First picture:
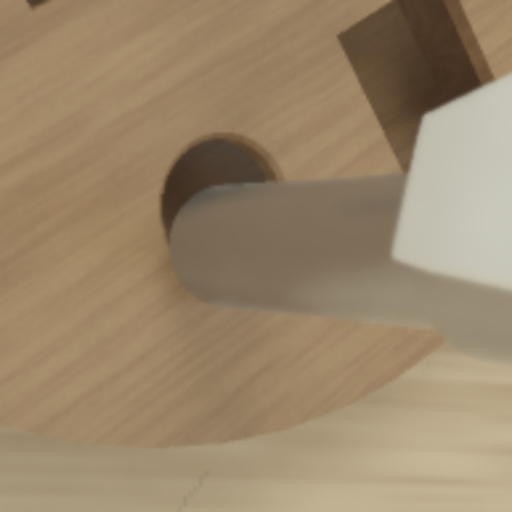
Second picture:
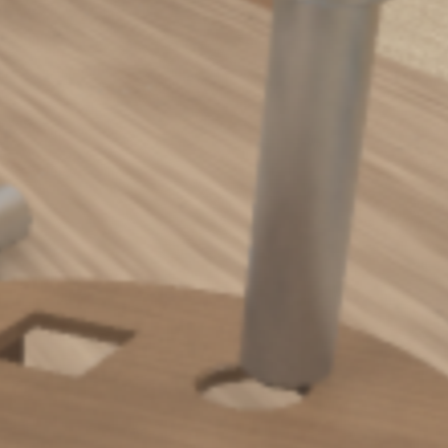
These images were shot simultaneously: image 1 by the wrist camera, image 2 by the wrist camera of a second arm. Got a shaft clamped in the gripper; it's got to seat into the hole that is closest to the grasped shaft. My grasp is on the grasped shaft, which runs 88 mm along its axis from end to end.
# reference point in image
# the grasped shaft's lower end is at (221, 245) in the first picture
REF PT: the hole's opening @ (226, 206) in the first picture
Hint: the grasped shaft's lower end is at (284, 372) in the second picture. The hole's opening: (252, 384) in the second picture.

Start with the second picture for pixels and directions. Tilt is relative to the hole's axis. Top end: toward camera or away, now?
toward

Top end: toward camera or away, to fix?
away

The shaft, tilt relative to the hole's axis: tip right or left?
Left

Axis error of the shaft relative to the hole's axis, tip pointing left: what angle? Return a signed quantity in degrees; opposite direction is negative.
3

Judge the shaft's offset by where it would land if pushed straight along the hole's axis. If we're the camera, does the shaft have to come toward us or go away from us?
toward us

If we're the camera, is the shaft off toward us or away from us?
away from us
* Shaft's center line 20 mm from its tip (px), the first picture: (292, 247)
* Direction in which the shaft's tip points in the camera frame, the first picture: [-0.57, 0.00, 0.82]
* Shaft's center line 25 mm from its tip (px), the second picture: (300, 230)
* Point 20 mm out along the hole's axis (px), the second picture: (256, 268)
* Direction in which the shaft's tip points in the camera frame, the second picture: [-0.03, 0.84, 0.54]
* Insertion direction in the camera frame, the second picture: [0.02, 0.89, 0.46]
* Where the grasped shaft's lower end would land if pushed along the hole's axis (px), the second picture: (283, 382)
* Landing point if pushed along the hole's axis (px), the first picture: (214, 245)
